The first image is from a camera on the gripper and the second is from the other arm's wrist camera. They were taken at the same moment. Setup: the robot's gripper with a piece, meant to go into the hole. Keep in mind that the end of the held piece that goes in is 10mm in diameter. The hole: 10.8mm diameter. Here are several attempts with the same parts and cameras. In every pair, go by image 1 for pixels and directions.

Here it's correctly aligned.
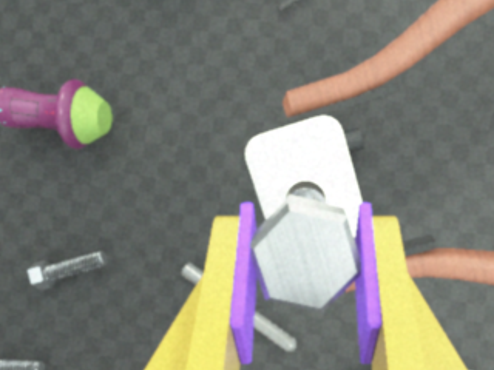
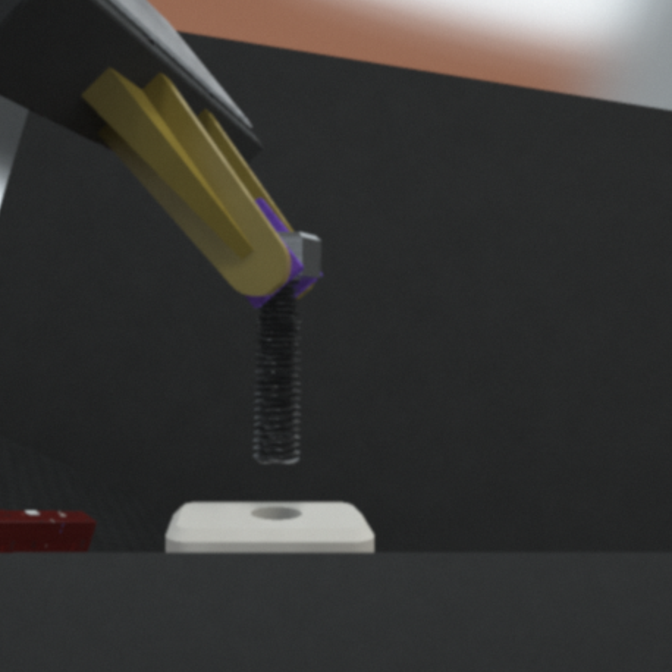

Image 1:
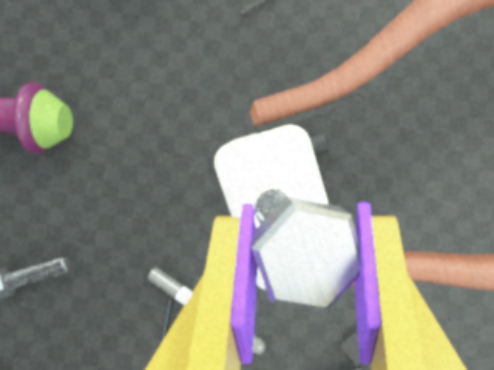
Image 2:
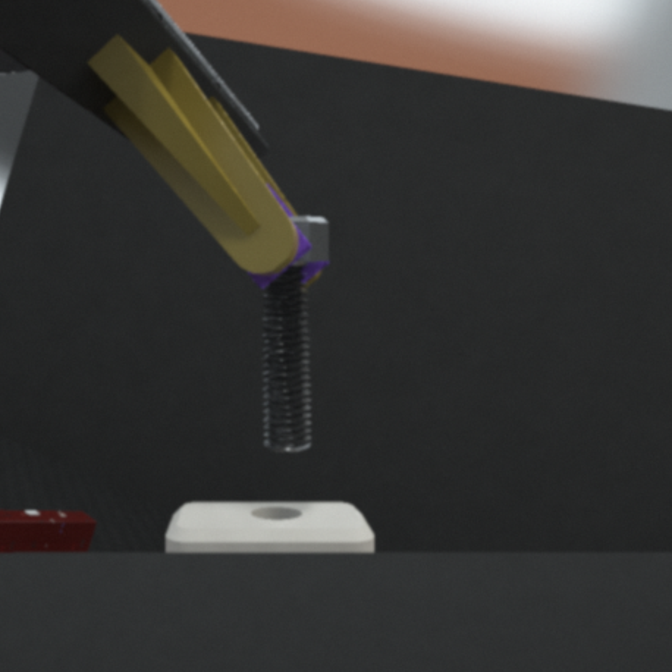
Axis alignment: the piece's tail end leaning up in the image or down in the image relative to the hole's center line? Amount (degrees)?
0°

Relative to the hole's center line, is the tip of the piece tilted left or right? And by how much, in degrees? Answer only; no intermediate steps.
Left, 6°

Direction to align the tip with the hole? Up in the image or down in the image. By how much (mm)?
Down, 2 mm

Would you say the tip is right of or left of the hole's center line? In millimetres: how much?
0 mm

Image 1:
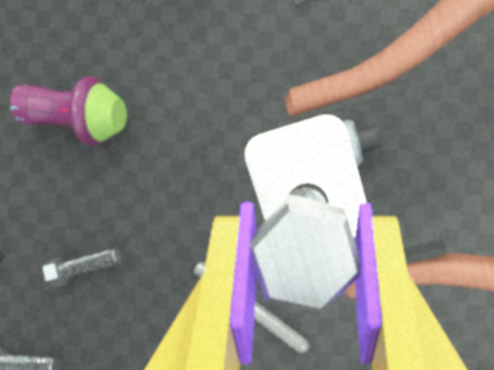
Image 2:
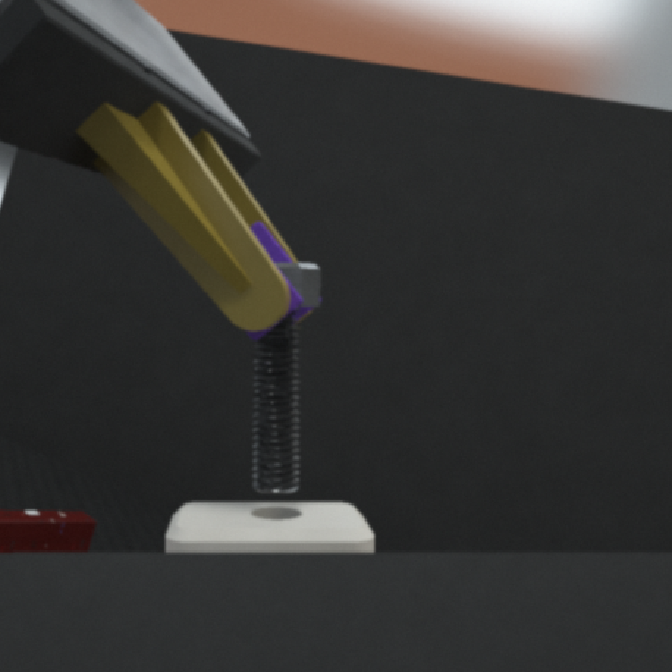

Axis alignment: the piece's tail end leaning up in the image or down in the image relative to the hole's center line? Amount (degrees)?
0°

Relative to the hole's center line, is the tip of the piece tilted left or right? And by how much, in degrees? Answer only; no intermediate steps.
Left, 3°

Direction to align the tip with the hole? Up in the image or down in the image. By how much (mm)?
0 mm

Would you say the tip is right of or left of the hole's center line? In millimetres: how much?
0 mm
